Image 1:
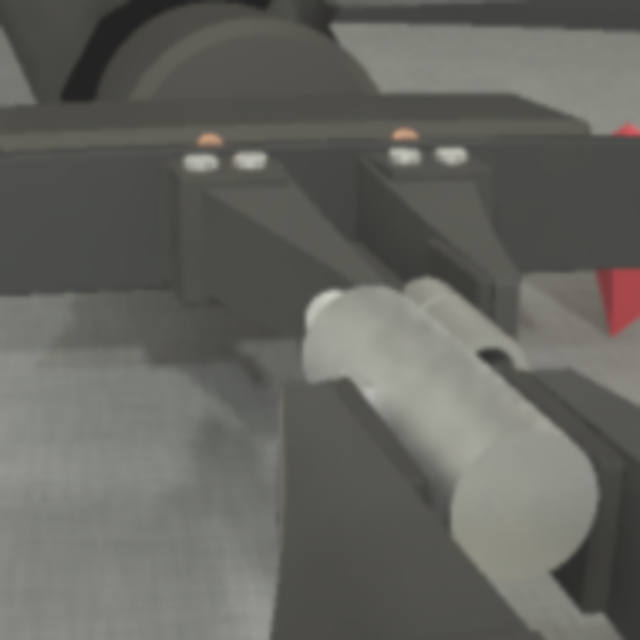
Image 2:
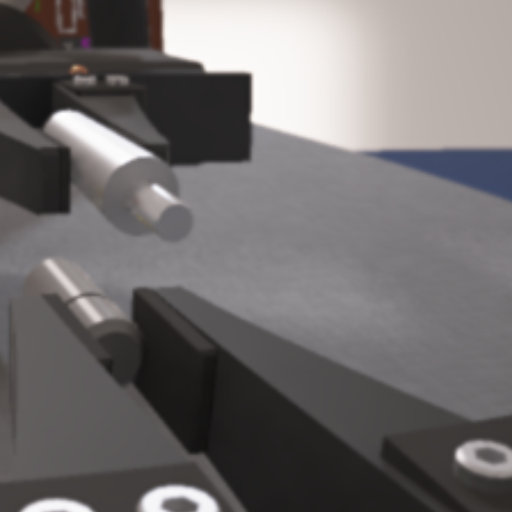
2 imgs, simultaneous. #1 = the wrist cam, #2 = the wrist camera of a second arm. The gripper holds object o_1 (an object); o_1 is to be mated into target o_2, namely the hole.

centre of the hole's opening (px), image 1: (488, 375)
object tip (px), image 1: (332, 318)
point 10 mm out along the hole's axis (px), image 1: (520, 406)
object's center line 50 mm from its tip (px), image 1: (495, 477)
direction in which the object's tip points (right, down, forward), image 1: [-0.01, -0.27, 0.96]
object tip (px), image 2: (175, 223)
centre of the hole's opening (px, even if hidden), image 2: (54, 291)
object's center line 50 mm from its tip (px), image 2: (76, 146)
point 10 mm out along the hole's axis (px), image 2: (37, 270)
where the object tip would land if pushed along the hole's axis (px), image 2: (182, 227)
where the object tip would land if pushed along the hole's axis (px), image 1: (327, 312)
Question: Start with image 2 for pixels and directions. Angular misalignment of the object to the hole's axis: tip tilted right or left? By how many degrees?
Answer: 0 degrees
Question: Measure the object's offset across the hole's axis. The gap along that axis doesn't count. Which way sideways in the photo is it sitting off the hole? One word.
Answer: right
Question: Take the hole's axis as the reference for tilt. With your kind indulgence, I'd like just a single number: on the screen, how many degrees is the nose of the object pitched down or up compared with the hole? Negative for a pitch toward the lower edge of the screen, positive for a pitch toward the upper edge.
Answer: -3°
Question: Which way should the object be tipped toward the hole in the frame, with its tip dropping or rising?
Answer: rising
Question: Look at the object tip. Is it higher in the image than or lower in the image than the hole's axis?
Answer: higher
